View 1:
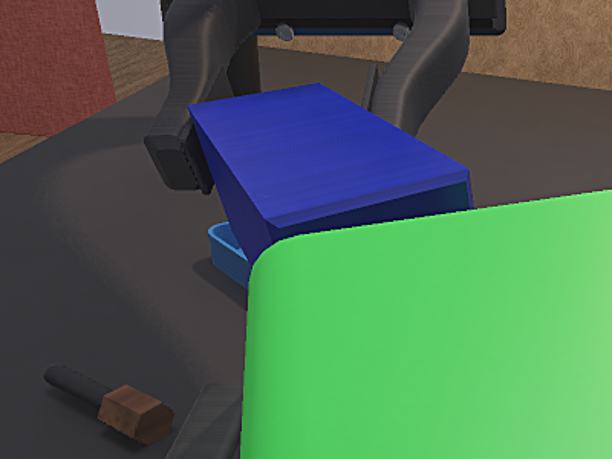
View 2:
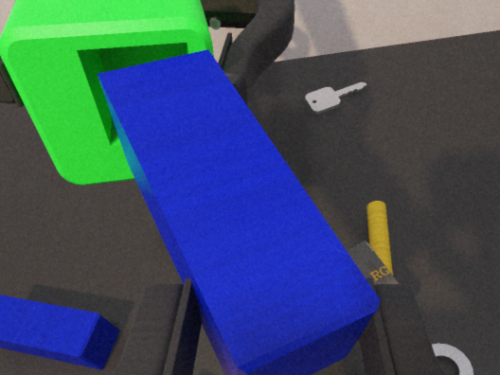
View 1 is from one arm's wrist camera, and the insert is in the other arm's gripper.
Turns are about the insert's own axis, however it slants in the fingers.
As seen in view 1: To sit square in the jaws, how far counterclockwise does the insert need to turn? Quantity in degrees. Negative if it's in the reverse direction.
-5

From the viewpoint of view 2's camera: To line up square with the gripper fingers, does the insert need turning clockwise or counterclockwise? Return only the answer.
counterclockwise
